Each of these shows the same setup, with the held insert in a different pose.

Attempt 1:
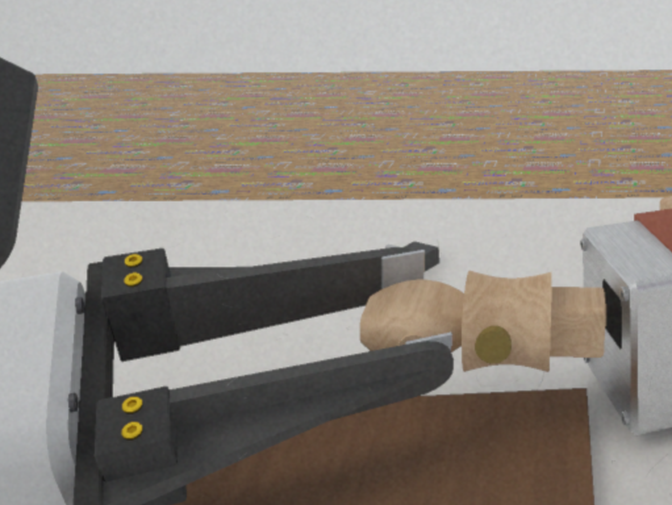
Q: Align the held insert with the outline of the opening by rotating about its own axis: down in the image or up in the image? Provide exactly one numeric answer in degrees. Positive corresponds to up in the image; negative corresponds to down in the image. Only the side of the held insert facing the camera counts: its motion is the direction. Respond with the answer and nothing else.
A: 0

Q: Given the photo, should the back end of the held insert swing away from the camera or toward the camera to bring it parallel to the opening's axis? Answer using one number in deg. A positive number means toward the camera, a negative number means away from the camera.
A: 13

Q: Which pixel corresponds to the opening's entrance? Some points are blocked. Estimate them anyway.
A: (612, 313)

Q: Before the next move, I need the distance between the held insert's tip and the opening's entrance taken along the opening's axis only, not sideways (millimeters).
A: 4.5

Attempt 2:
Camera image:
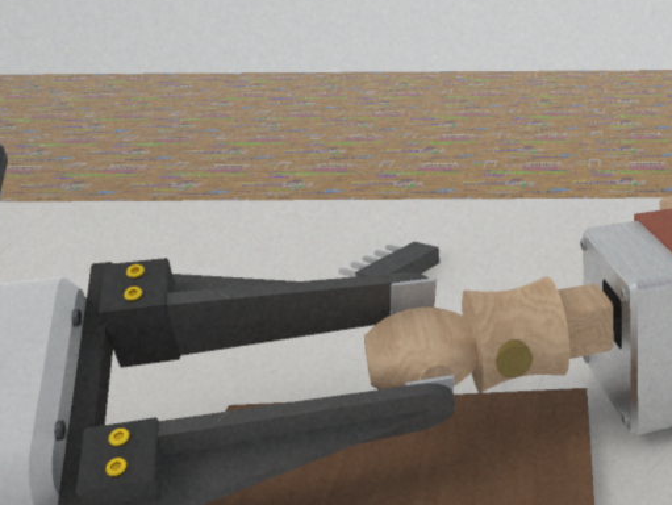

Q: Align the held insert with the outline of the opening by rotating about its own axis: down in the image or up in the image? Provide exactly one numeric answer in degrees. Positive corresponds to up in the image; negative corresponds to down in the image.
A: 0

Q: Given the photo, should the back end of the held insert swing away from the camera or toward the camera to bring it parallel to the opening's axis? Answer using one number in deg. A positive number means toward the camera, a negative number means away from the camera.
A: 0

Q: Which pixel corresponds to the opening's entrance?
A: (612, 313)

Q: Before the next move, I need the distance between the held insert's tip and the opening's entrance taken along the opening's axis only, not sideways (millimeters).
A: 2.8

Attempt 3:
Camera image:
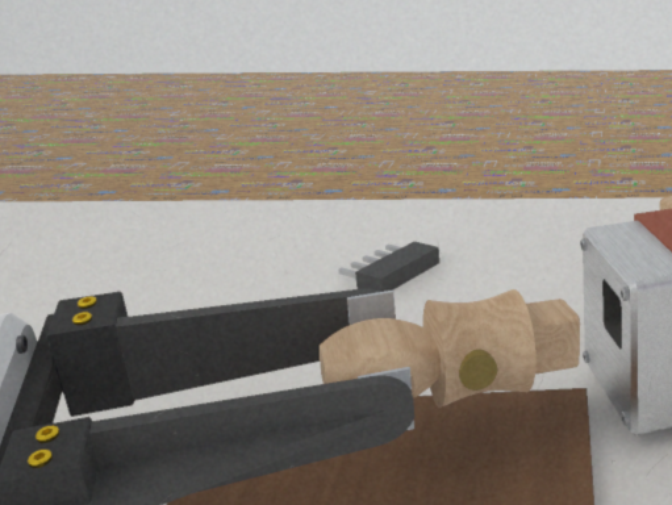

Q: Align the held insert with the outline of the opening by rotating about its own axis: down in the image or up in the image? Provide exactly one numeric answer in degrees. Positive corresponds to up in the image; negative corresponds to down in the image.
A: -4

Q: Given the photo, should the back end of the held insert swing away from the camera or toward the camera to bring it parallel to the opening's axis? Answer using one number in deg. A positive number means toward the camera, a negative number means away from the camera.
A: -5

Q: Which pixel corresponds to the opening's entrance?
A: (612, 313)

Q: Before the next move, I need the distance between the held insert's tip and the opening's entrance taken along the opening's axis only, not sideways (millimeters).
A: 16.1

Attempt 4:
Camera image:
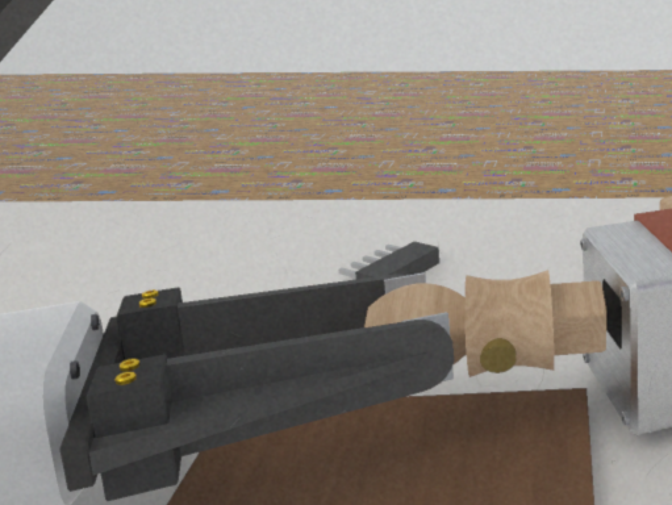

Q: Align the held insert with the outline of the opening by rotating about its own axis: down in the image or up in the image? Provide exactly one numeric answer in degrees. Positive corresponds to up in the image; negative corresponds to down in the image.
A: 12

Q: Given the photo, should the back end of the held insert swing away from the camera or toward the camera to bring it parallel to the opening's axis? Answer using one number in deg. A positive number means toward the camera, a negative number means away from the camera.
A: 11

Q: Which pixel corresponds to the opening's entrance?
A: (612, 313)

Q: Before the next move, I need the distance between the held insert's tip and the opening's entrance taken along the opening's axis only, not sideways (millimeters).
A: 3.2

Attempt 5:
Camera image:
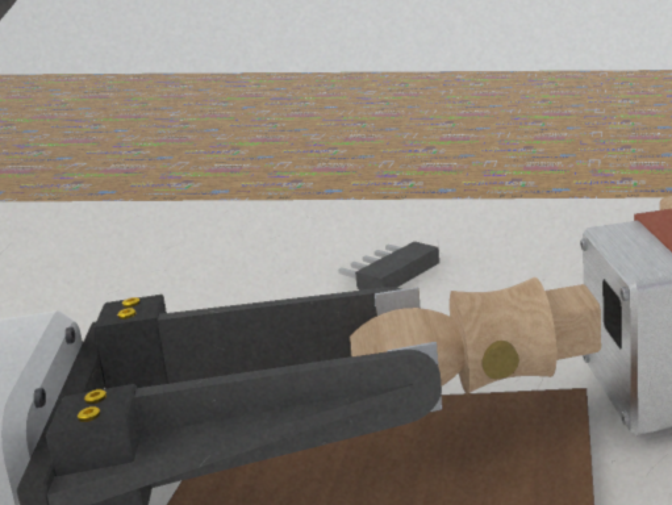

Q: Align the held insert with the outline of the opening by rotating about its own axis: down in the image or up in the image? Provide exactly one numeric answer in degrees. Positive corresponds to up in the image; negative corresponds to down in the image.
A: 0

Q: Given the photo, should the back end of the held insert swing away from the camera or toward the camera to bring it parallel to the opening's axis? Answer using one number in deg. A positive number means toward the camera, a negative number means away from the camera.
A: 0

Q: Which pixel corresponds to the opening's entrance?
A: (612, 313)

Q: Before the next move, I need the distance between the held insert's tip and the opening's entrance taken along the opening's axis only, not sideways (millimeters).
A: 7.0

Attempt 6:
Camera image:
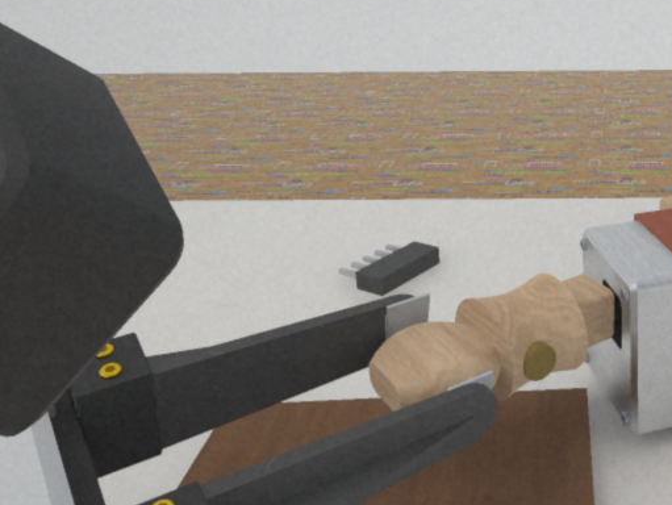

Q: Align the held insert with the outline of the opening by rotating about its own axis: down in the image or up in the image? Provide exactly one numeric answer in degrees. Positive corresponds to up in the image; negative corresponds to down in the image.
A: 2

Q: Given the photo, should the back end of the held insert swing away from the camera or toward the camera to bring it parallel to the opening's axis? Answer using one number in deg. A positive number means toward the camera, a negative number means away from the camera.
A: -17

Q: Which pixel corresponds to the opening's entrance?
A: (612, 313)

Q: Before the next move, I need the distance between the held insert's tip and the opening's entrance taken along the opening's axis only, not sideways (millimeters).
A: 4.0

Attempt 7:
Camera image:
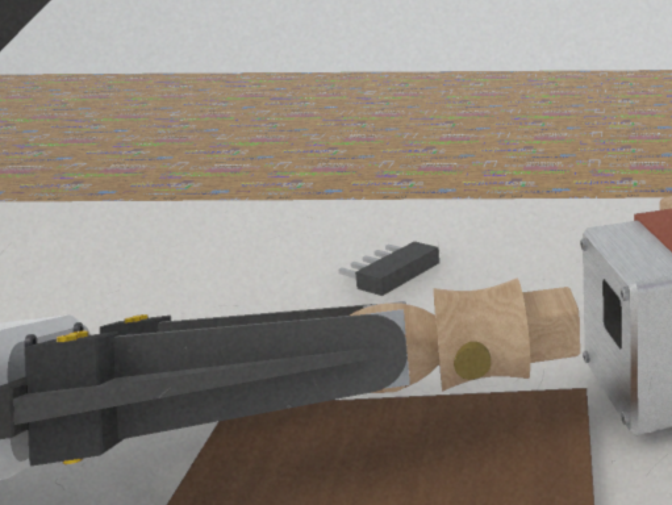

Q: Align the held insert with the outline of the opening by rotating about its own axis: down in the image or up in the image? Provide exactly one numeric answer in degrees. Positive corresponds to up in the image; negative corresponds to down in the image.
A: 1

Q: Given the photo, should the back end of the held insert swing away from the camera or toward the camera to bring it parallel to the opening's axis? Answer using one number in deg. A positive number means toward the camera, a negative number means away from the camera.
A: 5

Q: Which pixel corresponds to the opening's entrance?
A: (612, 313)

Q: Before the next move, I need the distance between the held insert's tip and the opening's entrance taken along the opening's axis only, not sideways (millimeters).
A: 13.3

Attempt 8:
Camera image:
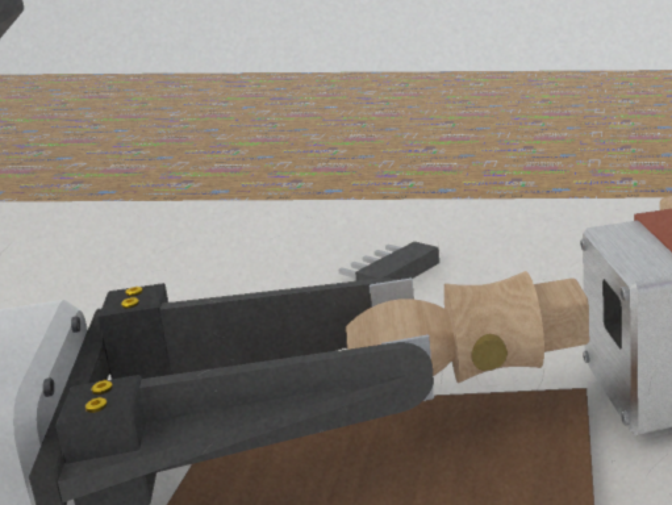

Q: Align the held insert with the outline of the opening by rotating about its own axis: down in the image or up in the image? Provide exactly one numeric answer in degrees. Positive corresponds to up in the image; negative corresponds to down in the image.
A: 2

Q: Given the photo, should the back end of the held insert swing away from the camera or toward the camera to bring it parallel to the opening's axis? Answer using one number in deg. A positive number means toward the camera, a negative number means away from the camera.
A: 2

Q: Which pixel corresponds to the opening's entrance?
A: (612, 313)

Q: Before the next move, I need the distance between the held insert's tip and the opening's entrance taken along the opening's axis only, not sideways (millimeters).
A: 7.8
